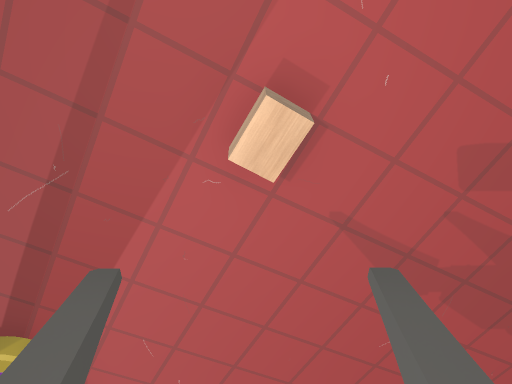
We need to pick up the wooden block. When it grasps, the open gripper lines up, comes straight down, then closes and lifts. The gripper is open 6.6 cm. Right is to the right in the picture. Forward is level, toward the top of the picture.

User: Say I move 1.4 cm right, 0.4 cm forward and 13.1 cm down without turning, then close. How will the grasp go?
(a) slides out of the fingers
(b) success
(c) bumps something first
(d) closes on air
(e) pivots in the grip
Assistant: a

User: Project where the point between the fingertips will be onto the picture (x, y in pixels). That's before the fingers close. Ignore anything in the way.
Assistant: (271, 108)

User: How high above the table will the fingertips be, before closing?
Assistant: 0.8 cm

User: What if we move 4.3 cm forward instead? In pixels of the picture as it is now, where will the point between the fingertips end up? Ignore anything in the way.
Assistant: (243, 118)

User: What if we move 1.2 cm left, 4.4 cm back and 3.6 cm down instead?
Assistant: (218, 293)

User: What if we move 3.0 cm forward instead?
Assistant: (244, 172)

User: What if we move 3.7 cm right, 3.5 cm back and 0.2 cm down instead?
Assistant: (362, 349)

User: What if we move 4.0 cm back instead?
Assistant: (247, 367)

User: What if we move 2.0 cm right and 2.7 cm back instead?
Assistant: (312, 339)
